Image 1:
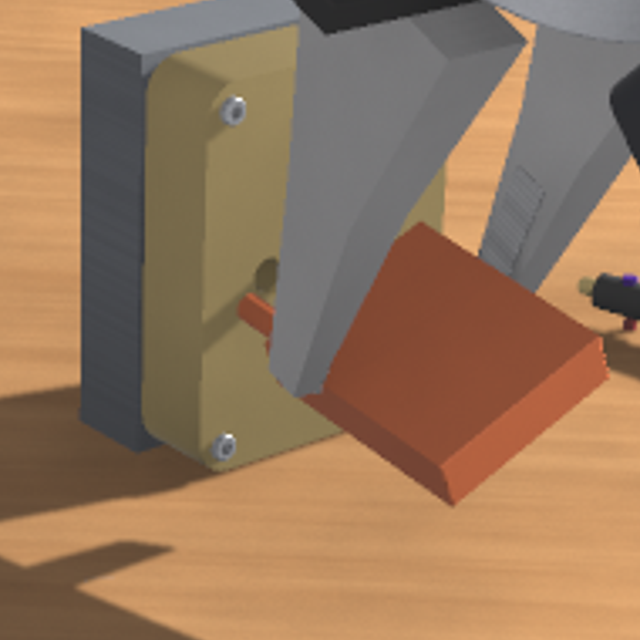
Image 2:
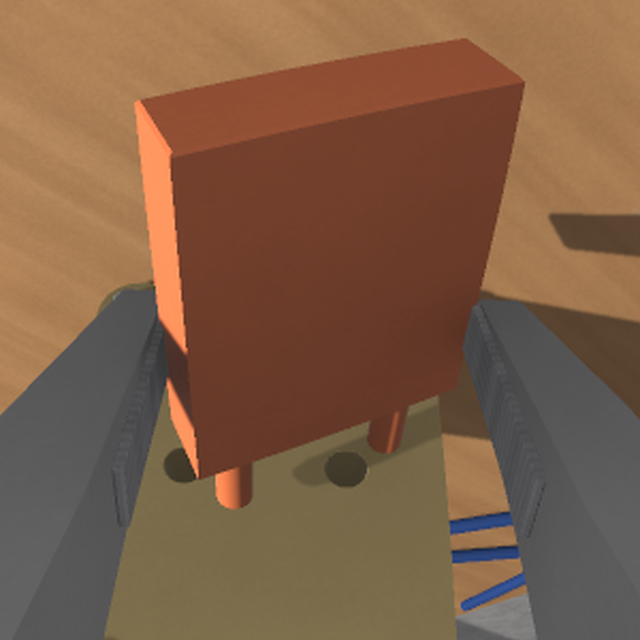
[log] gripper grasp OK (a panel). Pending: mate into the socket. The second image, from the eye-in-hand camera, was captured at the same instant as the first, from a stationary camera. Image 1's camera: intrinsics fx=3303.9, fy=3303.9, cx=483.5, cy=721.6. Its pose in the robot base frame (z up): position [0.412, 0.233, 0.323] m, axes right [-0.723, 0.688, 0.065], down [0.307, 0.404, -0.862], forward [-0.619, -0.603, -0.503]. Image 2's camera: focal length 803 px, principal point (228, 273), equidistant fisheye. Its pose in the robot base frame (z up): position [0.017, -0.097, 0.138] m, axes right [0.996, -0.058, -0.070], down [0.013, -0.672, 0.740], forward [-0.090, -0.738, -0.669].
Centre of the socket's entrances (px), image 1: (319, 260)
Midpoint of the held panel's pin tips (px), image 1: (296, 266)
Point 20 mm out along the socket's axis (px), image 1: (388, 293)
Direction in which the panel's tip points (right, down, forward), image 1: [-0.66, -0.50, 0.56]
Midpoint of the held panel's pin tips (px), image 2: (311, 468)
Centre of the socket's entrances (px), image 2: (265, 466)
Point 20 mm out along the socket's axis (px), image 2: (262, 398)
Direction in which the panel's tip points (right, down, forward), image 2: [0.03, 0.75, 0.66]
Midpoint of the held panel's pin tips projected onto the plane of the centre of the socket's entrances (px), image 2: (311, 473)
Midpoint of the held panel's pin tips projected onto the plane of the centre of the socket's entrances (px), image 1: (290, 263)
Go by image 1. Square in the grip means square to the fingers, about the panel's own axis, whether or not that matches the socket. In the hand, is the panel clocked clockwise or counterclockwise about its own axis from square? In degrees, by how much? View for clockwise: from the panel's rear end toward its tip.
26° counterclockwise
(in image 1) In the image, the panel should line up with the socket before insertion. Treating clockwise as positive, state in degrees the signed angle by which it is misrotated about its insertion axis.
-26°
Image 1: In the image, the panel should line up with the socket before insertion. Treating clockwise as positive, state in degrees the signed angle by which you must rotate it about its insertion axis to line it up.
+26°
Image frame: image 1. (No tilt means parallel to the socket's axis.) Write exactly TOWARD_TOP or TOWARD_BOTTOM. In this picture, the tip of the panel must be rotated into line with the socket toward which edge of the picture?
TOWARD_BOTTOM
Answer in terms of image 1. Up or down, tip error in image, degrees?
Up 6°
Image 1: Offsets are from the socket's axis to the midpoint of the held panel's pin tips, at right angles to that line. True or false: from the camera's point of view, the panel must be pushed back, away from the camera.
True
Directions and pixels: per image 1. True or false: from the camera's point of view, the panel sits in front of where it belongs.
True
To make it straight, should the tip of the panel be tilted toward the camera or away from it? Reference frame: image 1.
The tip should be tilted 2° away from the camera.
